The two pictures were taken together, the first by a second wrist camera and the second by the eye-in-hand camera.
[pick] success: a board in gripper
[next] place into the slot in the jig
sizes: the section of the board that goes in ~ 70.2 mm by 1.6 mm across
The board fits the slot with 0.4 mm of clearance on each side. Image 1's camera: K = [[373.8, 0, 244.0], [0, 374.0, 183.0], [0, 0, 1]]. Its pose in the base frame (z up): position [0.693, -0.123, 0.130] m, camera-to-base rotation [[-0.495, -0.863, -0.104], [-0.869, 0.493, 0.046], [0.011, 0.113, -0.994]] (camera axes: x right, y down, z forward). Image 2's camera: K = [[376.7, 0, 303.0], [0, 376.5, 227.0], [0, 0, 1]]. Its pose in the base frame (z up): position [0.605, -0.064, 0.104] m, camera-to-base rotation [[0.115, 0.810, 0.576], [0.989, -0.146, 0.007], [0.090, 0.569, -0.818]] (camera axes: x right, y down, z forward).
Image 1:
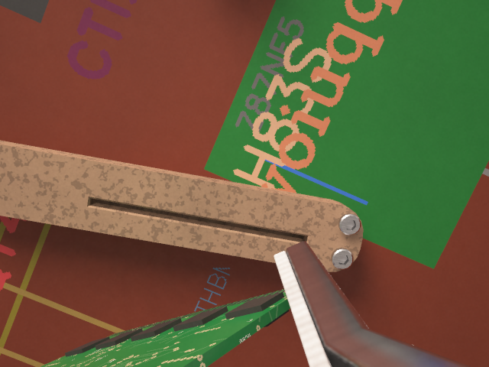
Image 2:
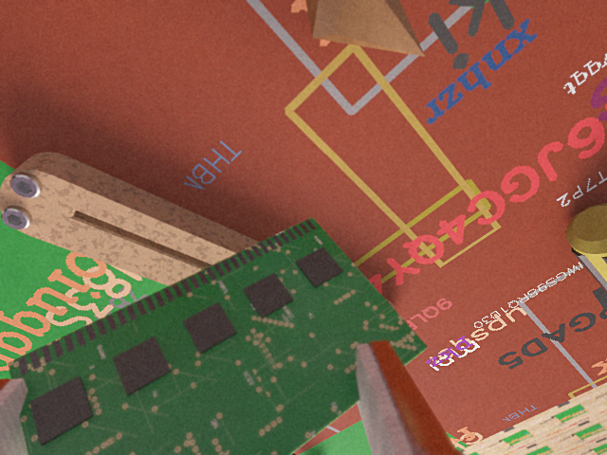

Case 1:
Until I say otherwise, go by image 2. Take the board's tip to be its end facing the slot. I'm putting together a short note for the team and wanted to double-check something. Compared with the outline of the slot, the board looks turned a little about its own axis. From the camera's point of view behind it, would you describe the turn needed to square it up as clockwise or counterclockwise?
Clockwise

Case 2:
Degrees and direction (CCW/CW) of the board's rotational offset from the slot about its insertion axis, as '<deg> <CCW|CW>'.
34 CCW

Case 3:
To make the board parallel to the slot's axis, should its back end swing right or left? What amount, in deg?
Left, 34°

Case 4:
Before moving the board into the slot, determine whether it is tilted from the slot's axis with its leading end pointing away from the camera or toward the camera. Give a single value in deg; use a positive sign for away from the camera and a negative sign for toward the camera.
-6

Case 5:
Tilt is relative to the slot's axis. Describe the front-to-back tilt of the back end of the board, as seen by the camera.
Leaning away from the camera

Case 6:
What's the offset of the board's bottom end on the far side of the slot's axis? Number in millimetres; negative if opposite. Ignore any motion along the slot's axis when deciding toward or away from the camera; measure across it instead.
-18.4

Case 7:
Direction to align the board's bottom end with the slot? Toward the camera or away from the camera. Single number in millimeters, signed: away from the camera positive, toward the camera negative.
18.4
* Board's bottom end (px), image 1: (197, 315)
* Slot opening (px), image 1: (199, 221)
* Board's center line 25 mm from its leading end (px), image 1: (113, 357)
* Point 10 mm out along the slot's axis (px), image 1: (195, 228)
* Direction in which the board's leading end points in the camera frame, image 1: [0.55, -0.04, 0.83]
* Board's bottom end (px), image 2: (186, 278)
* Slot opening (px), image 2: (194, 261)
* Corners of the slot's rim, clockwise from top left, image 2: (77, 211), (290, 297), (286, 301), (74, 218)
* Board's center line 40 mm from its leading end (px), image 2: (282, 445)
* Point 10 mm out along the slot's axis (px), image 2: (188, 283)
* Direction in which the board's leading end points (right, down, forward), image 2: [-0.57, -0.66, 0.48]
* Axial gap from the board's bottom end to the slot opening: 27.6 mm
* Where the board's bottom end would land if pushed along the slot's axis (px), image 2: (202, 213)
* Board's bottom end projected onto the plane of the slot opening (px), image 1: (206, 276)

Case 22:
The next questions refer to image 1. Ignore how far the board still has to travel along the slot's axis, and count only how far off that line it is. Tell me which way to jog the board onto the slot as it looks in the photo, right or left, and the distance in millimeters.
Left, 8.0 millimeters

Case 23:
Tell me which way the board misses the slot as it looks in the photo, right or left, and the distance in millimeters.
Right, 8.0 millimeters

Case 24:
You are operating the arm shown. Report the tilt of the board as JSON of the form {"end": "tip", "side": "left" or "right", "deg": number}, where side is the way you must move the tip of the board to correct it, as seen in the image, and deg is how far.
{"end": "tip", "side": "left", "deg": 33}
